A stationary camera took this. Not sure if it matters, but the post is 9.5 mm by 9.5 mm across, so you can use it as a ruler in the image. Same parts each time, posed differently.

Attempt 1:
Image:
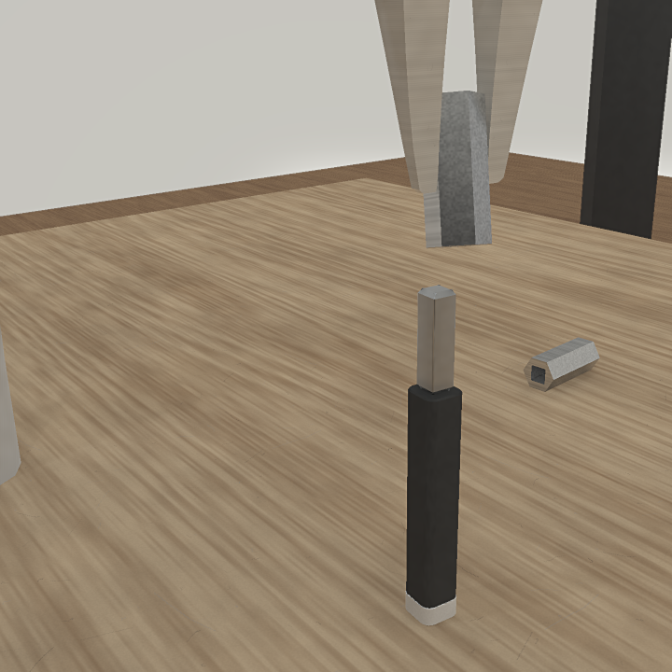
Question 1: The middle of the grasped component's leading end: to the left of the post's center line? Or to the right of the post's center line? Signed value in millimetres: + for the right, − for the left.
6.9
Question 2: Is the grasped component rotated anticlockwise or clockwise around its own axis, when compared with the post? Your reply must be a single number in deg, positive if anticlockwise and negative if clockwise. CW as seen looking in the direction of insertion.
-9
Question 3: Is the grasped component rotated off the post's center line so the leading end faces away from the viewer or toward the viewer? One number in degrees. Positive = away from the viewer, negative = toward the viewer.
-15
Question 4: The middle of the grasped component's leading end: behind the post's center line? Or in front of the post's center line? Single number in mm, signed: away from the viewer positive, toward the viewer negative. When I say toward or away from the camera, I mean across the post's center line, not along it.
5.1
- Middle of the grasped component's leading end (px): (458, 246)
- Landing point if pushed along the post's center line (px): (457, 284)

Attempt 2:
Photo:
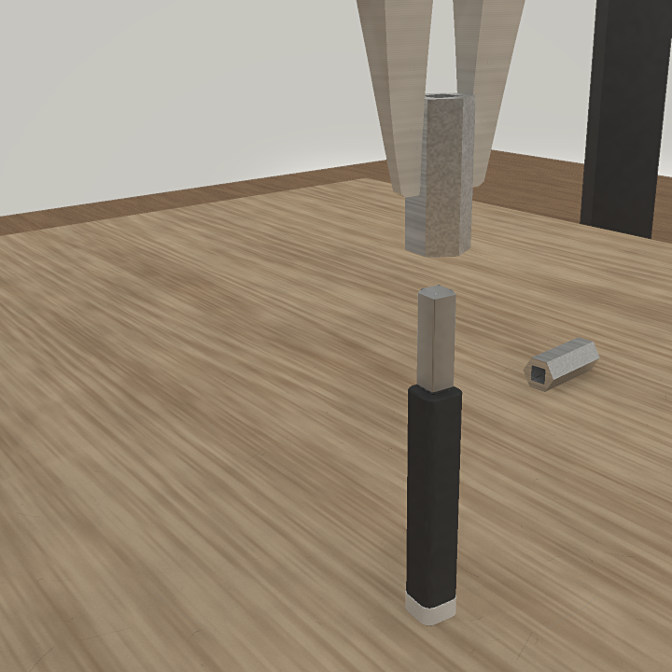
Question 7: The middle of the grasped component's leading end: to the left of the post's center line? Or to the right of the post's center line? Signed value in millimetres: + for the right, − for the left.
0.0
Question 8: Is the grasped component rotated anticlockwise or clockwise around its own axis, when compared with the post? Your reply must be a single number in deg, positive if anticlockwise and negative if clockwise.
0
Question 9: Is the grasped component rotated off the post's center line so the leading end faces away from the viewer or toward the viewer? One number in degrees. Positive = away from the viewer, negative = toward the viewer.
0
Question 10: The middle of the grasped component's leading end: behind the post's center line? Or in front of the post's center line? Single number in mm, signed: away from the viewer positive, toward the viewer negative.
0.0
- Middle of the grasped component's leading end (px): (437, 249)
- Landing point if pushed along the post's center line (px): (437, 288)

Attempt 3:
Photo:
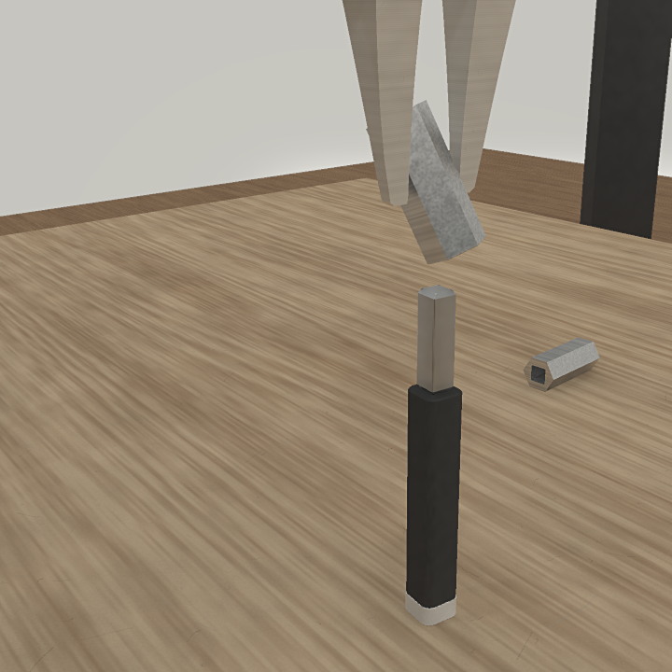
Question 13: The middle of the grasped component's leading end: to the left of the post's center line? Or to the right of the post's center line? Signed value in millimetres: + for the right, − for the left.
6.4
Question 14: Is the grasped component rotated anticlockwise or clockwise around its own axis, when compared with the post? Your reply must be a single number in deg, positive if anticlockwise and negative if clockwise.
5
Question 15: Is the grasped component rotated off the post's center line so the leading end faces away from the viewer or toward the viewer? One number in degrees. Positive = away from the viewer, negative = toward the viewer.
-5
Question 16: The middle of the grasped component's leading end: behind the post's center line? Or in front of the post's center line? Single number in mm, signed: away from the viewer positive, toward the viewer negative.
5.4
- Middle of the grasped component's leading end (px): (457, 250)
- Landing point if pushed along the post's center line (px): (456, 284)

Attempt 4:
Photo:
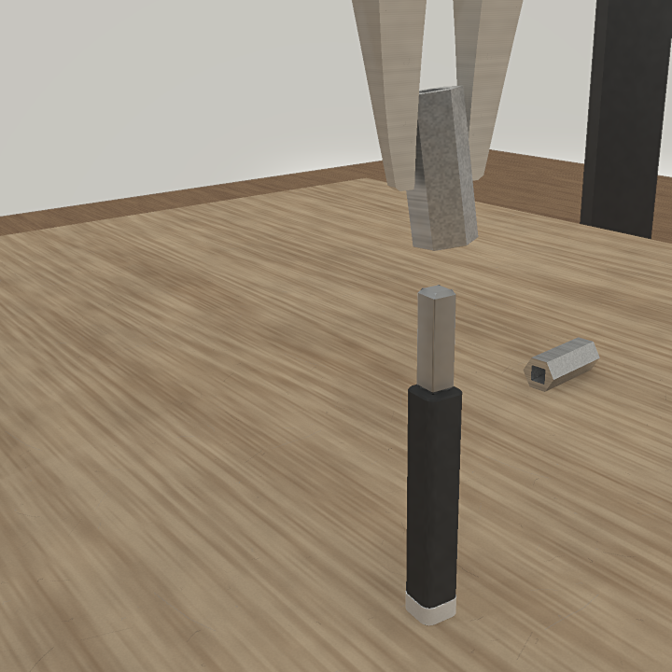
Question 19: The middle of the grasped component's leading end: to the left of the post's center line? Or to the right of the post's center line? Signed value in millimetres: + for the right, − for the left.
2.5
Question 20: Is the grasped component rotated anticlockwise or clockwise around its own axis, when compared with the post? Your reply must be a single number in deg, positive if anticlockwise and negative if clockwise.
0
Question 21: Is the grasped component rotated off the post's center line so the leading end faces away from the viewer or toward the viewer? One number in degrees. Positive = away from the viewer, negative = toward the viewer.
-1
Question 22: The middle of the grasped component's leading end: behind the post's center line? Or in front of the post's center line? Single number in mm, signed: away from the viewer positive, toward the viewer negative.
2.5
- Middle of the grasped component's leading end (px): (445, 242)
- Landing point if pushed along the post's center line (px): (444, 286)

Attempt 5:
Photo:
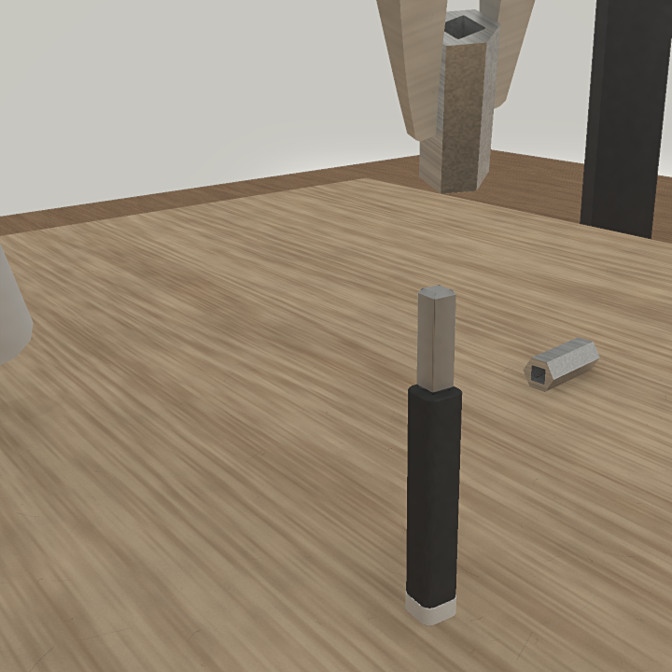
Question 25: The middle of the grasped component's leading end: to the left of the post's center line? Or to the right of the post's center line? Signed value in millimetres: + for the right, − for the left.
4.6
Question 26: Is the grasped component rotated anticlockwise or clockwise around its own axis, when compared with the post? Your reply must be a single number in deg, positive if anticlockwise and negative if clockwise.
0
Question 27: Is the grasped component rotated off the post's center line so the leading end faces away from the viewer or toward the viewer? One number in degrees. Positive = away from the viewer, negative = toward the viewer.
26
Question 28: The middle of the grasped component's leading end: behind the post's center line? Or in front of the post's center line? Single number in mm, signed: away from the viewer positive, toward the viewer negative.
-7.3
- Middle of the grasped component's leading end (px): (454, 174)
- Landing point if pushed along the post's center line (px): (450, 295)

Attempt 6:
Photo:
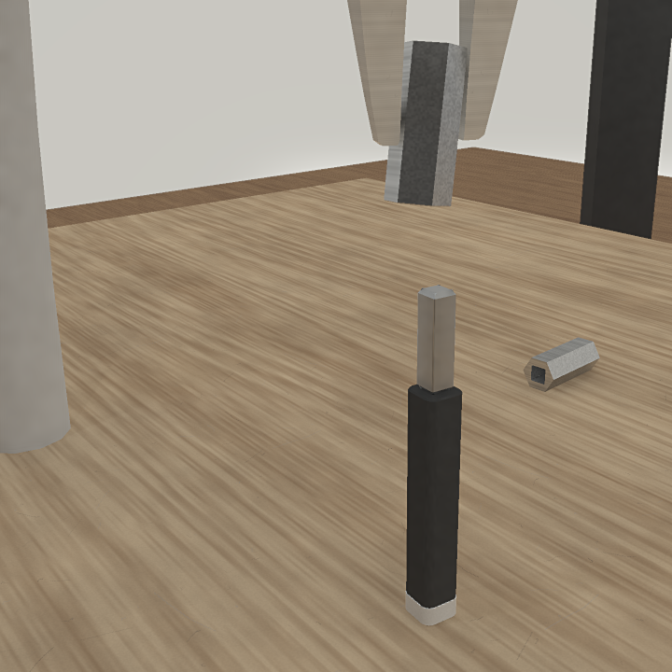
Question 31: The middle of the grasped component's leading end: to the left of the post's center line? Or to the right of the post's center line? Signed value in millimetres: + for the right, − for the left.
-7.0
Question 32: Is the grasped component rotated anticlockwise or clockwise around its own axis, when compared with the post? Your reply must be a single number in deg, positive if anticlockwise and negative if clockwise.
-12
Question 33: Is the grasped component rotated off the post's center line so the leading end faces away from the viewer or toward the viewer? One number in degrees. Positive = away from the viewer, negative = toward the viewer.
-9
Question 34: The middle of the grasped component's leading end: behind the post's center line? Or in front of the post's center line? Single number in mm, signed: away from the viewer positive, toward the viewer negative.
-1.3
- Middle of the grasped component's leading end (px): (417, 203)
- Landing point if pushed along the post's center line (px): (416, 289)

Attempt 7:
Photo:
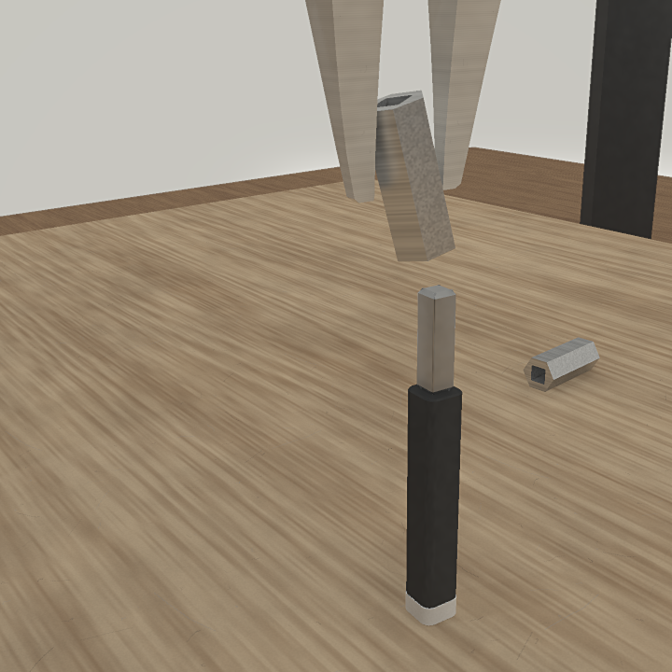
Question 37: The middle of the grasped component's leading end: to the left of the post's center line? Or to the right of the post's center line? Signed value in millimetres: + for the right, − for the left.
-3.9
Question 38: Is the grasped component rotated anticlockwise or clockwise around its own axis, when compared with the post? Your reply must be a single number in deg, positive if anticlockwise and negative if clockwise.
25
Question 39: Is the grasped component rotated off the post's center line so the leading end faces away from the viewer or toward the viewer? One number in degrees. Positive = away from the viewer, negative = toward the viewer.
7
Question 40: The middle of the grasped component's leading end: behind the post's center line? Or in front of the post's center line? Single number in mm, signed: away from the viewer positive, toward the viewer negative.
-3.8
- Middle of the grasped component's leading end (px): (425, 249)
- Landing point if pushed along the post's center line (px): (425, 292)

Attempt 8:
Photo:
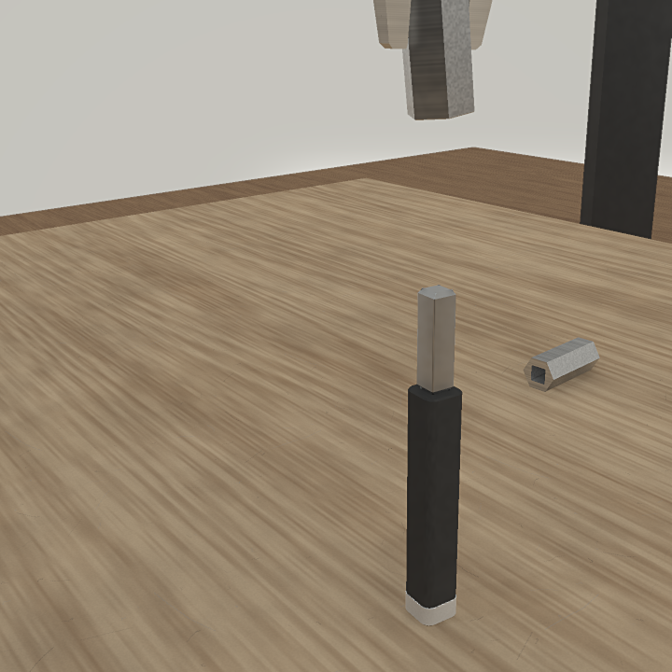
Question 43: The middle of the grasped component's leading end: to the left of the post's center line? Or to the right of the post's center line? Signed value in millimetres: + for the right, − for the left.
0.0
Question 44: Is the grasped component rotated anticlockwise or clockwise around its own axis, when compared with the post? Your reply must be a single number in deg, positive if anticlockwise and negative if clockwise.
35
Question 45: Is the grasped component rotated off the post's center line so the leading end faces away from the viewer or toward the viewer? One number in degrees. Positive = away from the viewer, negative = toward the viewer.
4
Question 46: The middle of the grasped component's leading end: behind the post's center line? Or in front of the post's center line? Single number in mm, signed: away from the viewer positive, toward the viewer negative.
-0.1
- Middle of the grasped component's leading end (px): (440, 113)
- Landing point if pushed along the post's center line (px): (437, 288)
